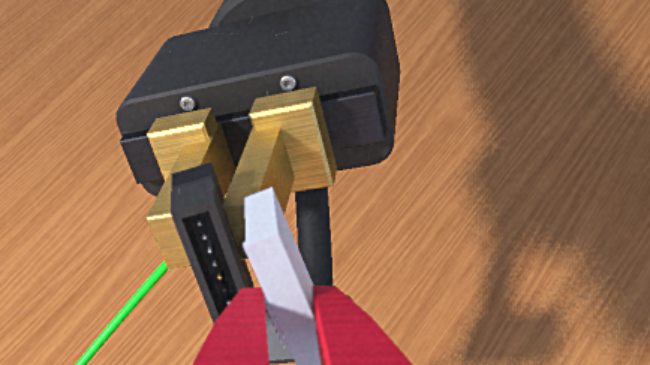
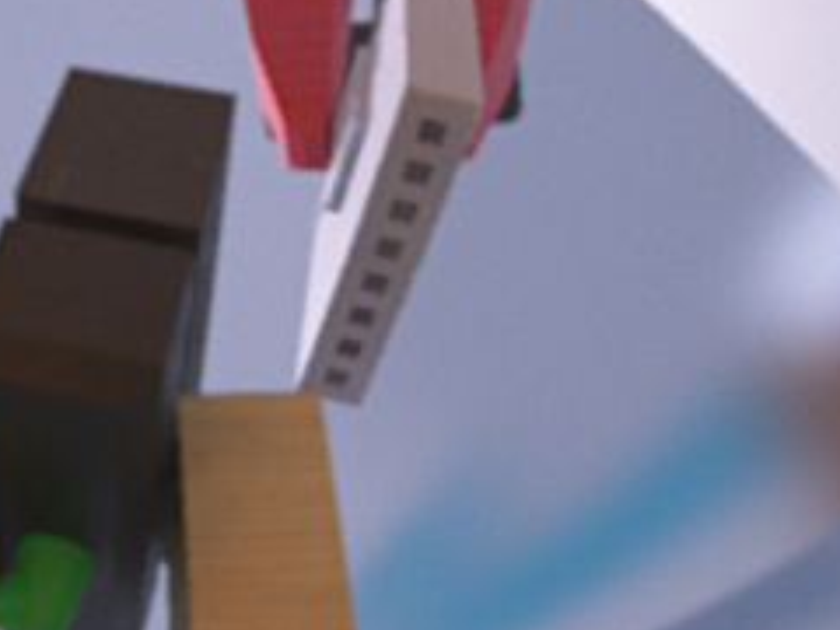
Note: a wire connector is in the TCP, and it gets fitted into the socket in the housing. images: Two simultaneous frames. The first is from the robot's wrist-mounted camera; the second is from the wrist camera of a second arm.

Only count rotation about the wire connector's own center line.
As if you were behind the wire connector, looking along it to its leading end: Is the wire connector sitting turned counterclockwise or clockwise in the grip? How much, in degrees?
counterclockwise, 21°
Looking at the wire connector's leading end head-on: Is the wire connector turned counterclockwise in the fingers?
no
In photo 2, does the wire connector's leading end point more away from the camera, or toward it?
toward
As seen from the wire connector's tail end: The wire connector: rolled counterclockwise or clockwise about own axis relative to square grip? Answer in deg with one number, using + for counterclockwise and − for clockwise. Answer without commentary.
21
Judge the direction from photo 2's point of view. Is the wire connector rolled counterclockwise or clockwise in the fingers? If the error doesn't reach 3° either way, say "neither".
clockwise
